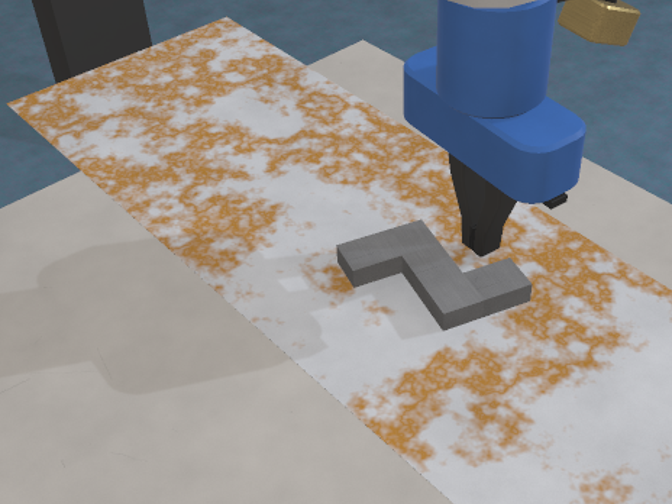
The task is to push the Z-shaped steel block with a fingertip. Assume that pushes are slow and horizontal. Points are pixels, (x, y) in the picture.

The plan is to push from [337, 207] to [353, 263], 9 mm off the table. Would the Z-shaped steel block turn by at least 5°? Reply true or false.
true
